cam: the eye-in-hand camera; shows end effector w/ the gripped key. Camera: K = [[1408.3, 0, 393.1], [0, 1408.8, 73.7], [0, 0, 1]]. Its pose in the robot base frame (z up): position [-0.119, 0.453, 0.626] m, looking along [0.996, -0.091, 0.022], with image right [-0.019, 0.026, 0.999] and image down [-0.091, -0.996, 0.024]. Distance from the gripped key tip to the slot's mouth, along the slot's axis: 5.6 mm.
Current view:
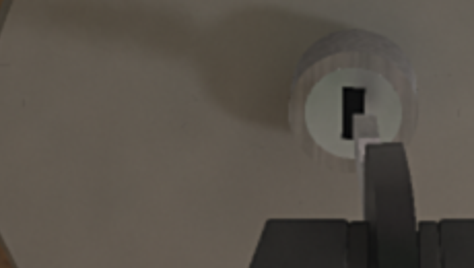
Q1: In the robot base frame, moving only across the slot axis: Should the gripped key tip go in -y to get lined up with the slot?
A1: Yes

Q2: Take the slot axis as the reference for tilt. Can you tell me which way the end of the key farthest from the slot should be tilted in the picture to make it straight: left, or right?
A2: Left

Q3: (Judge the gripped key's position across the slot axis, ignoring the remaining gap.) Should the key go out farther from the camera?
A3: Yes

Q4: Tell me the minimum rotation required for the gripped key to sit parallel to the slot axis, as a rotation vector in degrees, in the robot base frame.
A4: [1, -4, 0]

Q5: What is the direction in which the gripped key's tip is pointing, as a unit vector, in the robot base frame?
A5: [0.97, 0.24, -0.07]

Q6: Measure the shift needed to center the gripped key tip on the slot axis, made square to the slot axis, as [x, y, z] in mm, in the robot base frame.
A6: [0.3, -1.0, -1.4]

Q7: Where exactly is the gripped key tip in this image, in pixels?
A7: (363, 121)

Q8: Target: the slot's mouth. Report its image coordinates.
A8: (353, 113)

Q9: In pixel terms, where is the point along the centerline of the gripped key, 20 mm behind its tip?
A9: (373, 183)

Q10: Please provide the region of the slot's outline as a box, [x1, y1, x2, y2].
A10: [341, 86, 365, 139]

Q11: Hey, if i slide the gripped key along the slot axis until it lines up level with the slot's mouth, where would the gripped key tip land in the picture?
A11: (363, 106)
